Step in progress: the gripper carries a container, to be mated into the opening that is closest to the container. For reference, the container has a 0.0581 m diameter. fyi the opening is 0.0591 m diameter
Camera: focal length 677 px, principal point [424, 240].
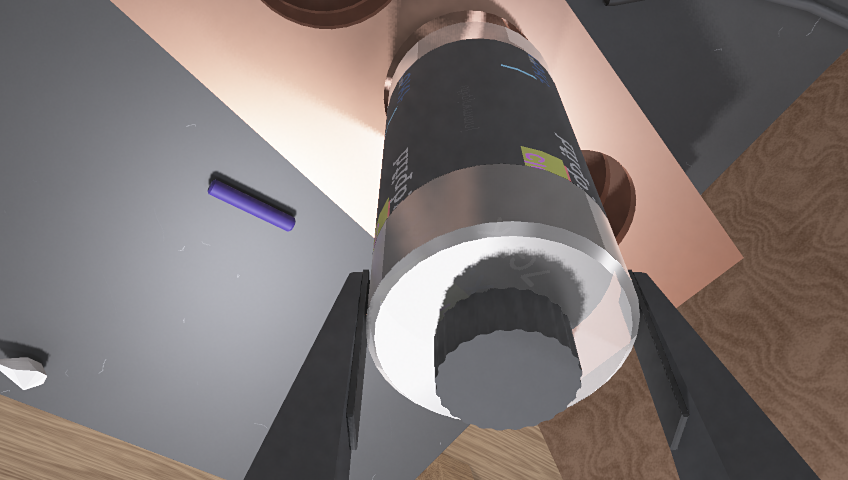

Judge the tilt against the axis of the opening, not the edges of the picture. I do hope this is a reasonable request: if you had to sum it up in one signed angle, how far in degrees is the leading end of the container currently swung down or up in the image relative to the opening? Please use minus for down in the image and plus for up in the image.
+6.3°
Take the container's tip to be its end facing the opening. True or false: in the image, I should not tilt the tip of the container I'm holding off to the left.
False
